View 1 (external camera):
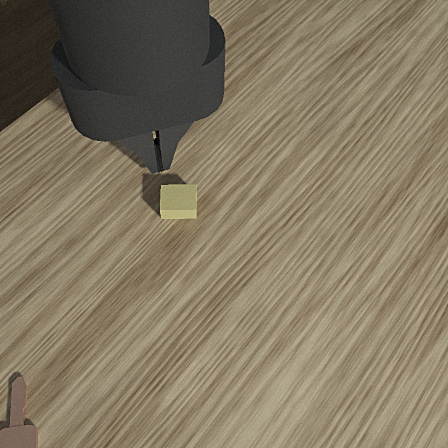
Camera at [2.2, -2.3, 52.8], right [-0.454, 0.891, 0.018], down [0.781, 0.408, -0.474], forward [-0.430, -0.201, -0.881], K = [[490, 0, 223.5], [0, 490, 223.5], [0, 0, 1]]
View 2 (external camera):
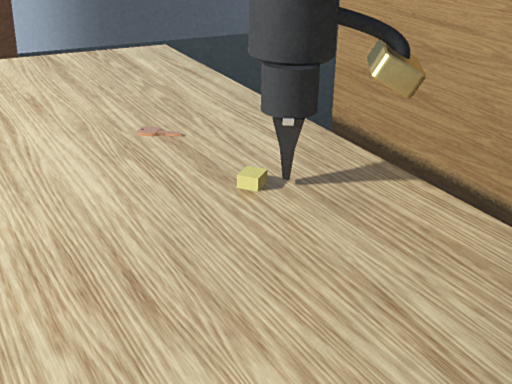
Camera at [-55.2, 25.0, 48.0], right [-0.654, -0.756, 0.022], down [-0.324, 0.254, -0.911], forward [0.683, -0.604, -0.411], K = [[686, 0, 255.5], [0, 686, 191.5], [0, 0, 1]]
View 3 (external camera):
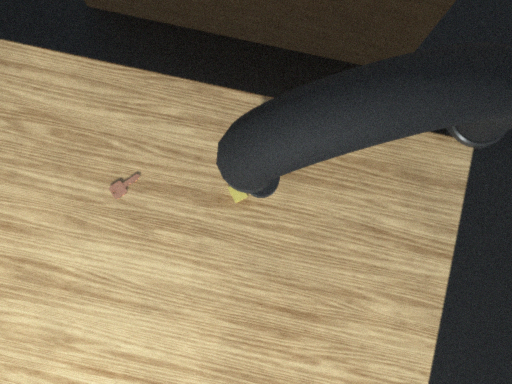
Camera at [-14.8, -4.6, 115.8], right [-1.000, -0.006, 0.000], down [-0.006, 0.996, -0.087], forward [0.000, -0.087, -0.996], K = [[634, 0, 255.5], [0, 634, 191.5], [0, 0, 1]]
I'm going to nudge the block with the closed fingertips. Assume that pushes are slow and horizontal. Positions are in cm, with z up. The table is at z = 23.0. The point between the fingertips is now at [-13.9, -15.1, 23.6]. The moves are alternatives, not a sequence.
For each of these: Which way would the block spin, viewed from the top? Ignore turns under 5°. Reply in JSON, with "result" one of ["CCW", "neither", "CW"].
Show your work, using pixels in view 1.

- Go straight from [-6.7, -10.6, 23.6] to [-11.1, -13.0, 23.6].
Center of mass: [178, 201]
Path: [162, 279] to [165, 210]
Looking along the push, its line passes 0.9 cm left of the center of mass.
Pushing on the left turns it clockwise.
Answer: {"result": "CW"}

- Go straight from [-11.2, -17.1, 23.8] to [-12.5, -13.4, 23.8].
Center of mass: [178, 201]
Path: [115, 185] to [170, 192]
Looking along the push, its line passes 0.6 cm left of the center of mass.
Pushing on the left turns it clockwise.
Answer: {"result": "CW"}
